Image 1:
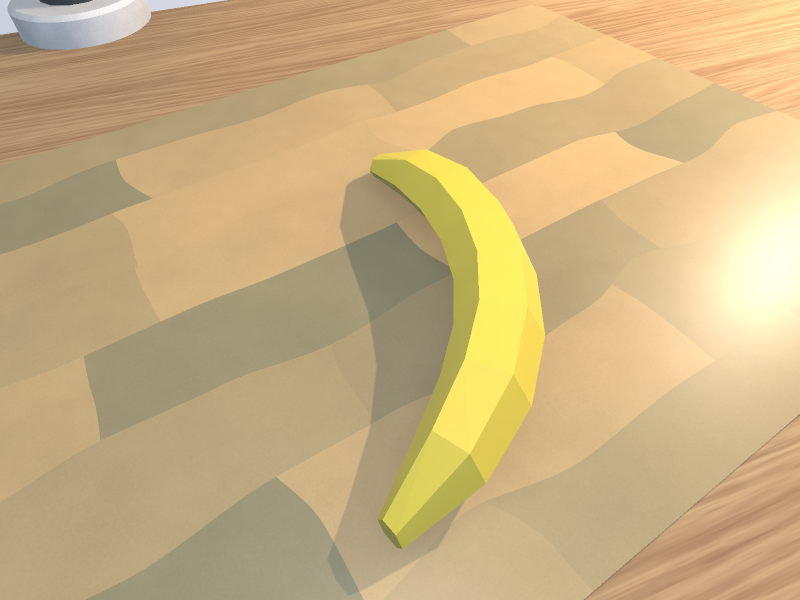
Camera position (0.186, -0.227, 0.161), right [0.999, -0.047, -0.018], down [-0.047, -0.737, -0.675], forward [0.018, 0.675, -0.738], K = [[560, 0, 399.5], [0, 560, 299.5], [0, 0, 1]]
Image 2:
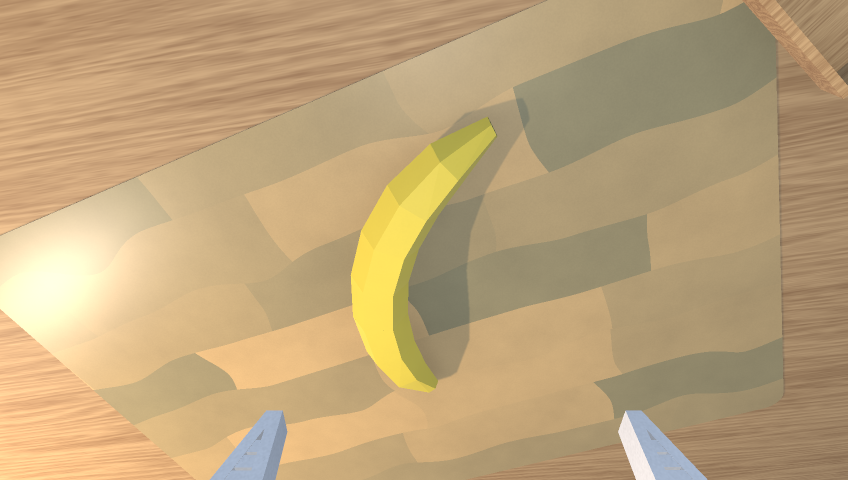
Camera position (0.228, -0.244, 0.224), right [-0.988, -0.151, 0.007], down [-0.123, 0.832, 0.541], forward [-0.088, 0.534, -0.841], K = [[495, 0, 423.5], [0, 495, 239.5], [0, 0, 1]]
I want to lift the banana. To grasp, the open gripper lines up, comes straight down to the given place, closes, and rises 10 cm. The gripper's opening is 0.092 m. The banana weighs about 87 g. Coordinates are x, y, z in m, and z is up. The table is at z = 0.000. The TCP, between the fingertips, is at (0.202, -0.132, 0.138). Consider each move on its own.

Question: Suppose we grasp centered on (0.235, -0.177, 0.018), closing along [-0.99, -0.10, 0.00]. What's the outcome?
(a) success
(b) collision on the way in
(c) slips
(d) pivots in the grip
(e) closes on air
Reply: e

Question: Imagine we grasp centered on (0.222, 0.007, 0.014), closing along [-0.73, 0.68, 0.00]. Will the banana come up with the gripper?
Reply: No

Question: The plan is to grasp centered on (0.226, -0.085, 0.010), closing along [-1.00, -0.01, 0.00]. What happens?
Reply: It's held firmly, and lifts cleanly.

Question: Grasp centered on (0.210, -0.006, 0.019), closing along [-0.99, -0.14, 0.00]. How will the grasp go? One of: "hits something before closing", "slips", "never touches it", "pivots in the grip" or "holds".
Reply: slips

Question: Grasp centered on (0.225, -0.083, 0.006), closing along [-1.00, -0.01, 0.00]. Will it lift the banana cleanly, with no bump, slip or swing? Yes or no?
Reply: Yes

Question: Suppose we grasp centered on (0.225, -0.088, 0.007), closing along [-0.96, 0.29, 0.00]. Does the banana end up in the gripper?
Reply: Yes.

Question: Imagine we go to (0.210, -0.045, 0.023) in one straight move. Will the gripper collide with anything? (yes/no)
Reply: no

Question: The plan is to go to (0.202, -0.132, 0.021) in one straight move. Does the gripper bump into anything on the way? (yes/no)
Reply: no
